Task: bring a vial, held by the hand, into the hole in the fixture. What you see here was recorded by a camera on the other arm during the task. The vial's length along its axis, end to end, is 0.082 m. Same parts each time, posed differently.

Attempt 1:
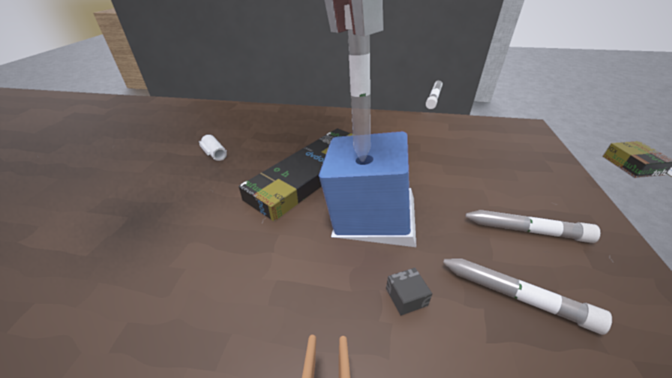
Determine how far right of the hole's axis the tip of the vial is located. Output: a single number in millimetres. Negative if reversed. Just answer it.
-1.2
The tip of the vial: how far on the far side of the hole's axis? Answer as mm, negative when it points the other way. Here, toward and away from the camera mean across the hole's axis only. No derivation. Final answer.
-0.8
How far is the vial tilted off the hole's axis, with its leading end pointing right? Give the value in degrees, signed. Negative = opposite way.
-6.0
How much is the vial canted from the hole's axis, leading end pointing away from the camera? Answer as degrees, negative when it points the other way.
-4.6
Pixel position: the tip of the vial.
[362, 160]

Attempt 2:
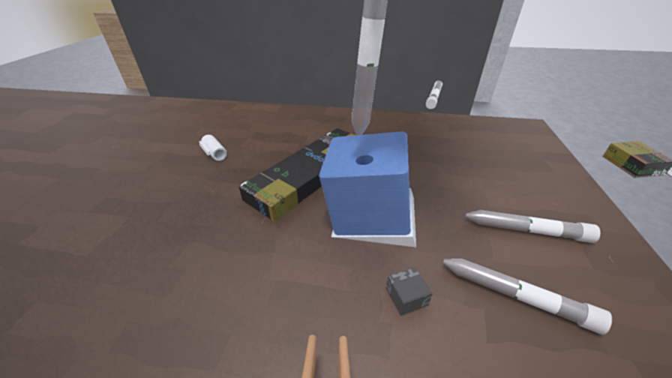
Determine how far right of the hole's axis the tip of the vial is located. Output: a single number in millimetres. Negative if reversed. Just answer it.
-1.4
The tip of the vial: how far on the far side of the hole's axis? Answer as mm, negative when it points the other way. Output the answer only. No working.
0.0
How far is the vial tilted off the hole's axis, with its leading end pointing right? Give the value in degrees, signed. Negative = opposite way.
-14.2
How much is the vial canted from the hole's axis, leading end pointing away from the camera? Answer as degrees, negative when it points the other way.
0.3
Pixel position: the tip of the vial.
[358, 136]

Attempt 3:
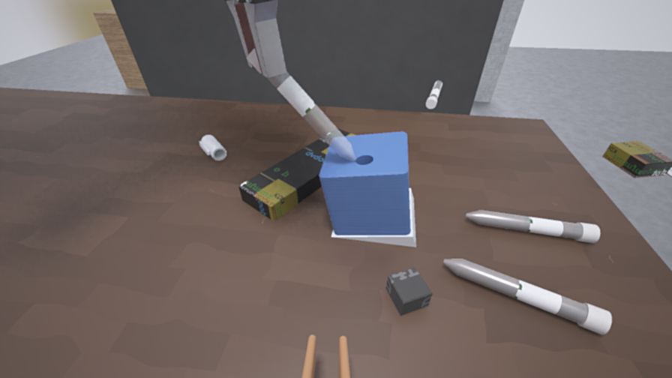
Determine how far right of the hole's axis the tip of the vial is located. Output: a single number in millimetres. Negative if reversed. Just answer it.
-6.3
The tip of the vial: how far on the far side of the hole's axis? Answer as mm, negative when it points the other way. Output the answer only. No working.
0.2
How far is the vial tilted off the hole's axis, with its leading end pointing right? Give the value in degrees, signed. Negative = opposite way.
31.1
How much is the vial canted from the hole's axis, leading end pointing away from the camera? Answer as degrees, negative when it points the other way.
-11.6
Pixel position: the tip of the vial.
[354, 160]

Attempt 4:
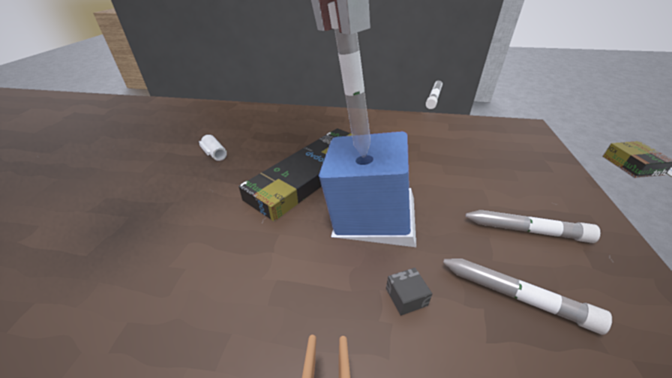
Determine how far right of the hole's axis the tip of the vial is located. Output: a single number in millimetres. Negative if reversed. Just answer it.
0.0
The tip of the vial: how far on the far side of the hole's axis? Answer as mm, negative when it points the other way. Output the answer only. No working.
0.0
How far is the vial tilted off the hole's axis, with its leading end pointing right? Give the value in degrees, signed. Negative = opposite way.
0.0
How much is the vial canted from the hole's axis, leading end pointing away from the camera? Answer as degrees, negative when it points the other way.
0.0
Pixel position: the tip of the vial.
[363, 156]

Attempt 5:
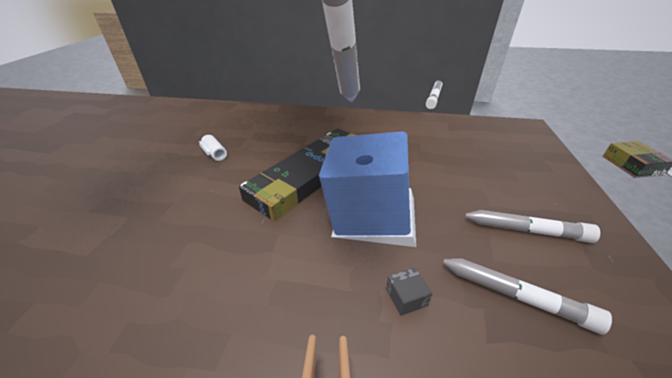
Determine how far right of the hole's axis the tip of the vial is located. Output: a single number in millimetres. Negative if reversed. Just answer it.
-2.4
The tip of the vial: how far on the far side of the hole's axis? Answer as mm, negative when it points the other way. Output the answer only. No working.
-0.9
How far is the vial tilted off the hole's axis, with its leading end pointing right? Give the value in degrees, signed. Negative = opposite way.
-0.6
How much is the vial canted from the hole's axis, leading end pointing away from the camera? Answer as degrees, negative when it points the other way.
34.0
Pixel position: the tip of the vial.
[351, 99]

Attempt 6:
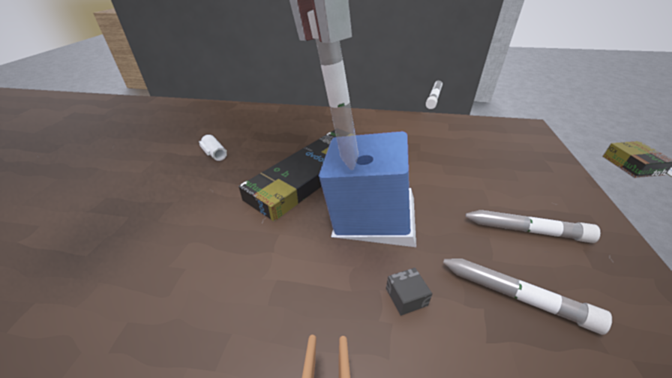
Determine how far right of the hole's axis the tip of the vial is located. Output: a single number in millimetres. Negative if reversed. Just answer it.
-8.2
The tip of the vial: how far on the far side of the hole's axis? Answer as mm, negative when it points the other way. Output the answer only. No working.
-10.9
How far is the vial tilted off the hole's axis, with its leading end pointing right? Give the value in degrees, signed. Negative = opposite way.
0.5
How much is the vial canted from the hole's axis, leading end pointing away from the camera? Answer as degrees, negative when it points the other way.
0.0
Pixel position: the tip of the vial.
[352, 168]

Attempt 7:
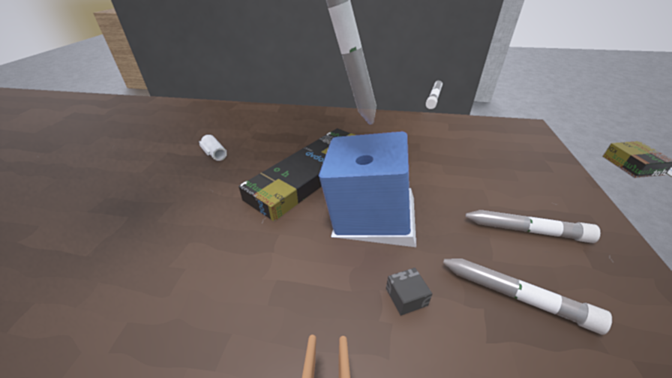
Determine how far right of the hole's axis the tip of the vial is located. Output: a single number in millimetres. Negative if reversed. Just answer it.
6.7
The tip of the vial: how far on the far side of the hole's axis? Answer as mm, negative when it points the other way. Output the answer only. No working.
0.2
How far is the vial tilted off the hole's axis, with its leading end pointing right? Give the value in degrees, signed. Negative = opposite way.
7.7
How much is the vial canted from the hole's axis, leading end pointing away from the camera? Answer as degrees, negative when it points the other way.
-1.9
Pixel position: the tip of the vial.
[371, 123]

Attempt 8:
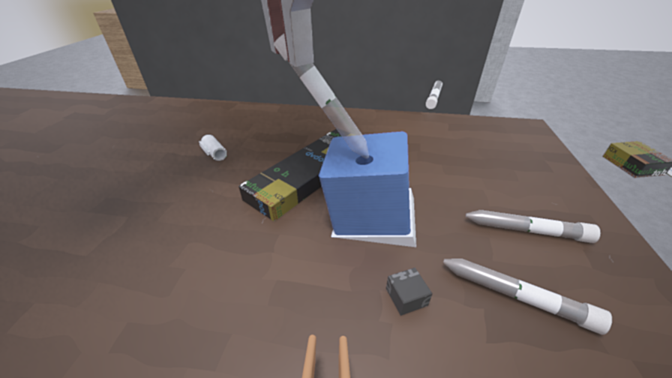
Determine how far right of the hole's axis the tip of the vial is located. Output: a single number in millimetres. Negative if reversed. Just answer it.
2.0
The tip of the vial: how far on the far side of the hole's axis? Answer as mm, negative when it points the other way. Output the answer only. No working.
1.1
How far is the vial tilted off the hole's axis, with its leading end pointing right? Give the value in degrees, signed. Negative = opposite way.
25.9
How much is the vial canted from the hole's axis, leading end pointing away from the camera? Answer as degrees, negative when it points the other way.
-14.2
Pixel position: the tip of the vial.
[367, 157]
